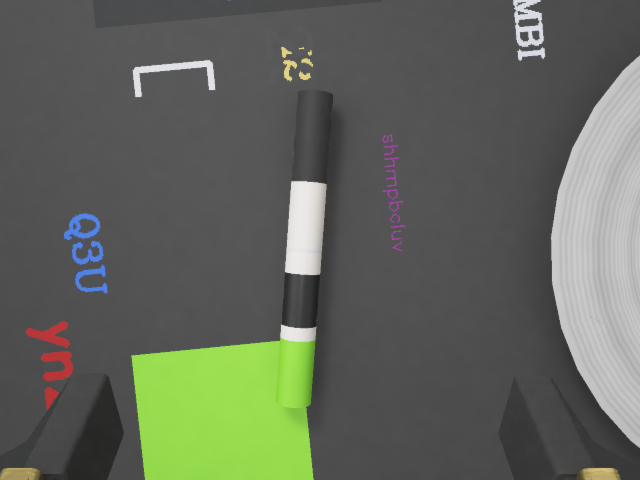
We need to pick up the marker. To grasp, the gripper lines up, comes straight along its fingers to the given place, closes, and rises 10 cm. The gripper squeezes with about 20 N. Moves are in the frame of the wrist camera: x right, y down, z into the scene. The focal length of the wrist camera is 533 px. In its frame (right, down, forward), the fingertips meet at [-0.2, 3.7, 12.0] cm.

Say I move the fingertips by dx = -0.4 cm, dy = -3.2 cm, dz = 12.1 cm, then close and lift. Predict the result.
It's held firmly, and lifts cleanly.

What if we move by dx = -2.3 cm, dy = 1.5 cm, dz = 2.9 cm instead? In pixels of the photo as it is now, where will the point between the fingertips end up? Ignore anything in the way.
[230, 425]

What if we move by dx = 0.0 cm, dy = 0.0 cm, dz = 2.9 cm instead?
[313, 372]
